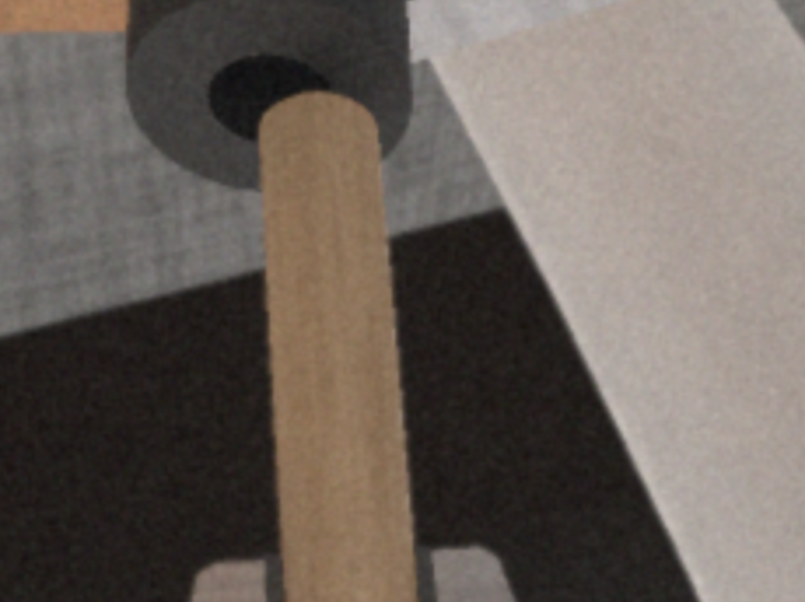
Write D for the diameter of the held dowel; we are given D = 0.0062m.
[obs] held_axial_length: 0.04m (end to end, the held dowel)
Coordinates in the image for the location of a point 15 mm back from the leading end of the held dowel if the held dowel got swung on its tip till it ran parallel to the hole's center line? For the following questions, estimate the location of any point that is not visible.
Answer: (325, 372)
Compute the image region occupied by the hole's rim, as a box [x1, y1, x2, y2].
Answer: [207, 54, 334, 143]
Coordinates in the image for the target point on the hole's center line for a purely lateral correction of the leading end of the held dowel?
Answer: (271, 122)
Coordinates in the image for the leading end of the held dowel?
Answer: (317, 125)
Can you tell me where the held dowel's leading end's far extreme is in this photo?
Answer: (318, 156)
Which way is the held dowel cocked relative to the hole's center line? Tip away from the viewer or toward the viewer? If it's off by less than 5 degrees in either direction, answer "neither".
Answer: neither
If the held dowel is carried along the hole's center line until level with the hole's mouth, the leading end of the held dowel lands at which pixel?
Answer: (317, 103)
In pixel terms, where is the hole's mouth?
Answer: (271, 100)
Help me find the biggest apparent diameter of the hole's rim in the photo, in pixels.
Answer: 128
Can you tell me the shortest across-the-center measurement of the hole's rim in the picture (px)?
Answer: 88
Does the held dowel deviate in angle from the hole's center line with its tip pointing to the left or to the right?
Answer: Left
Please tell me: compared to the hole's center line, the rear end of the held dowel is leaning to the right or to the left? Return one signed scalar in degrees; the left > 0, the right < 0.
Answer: -2
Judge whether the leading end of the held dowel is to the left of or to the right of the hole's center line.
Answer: Right
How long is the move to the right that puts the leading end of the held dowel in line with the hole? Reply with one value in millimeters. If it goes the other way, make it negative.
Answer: -2.4
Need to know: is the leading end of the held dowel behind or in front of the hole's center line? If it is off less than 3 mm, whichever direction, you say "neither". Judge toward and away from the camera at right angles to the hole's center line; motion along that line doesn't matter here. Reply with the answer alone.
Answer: neither
